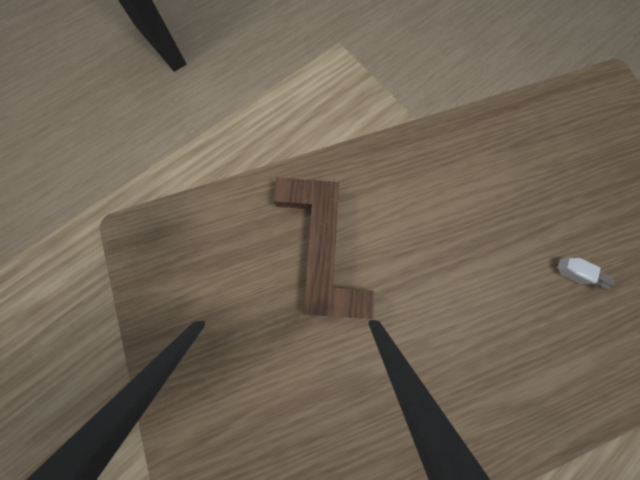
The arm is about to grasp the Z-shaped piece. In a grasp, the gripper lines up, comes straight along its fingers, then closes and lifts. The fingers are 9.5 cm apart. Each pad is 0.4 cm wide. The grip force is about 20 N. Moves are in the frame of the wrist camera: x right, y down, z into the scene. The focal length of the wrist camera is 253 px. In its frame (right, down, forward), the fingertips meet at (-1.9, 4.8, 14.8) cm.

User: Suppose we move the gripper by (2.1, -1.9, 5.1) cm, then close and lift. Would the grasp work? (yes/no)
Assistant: no
